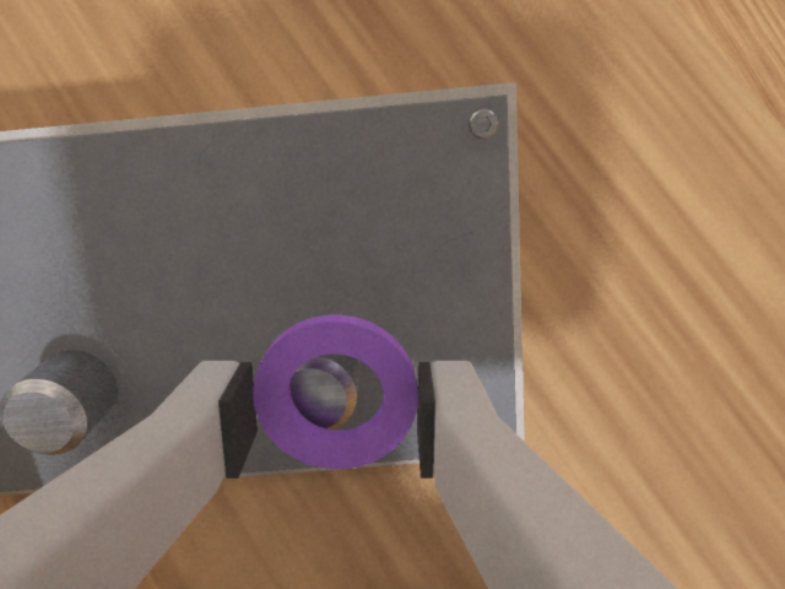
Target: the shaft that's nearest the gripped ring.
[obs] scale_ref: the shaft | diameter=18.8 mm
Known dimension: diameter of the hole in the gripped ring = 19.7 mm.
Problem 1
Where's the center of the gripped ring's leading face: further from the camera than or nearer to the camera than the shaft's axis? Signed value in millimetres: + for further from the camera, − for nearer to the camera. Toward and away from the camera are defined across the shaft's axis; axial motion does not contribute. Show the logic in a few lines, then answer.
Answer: Leading end at (337, 389), shaft at (311, 400)
Gap along the axis ≈ 1.6 mm
Pushed straight on, it lands at (338, 385)
Its miss has a component of 20.1 px nearer to the camera
Scale that way ≈ 4.22 px/mm
Offset = 20.1 / 4.22 = 4.8 mm
Answer: -4.8
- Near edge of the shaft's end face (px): (318, 369)
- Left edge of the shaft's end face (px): (277, 393)
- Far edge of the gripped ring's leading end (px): (321, 455)
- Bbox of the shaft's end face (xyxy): [277, 368, 346, 430]
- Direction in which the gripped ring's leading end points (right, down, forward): [0.00, -0.32, 0.95]
